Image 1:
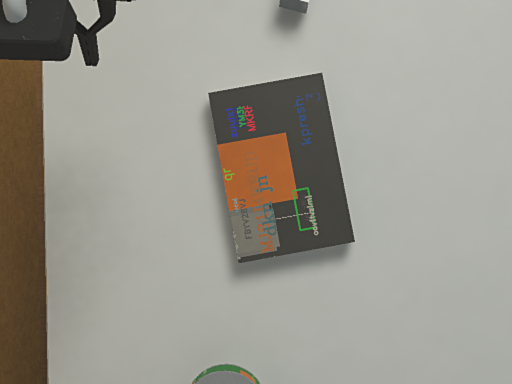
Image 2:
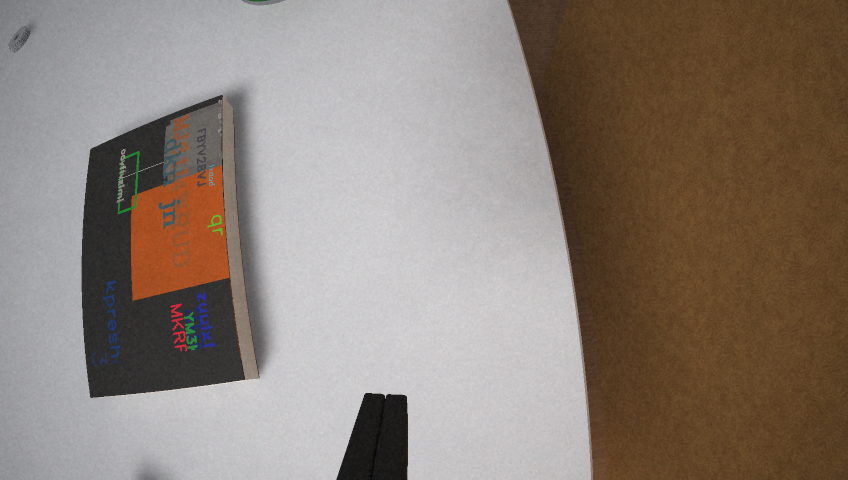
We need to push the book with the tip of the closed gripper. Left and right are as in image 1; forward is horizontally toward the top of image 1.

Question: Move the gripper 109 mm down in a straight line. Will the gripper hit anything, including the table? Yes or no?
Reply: No
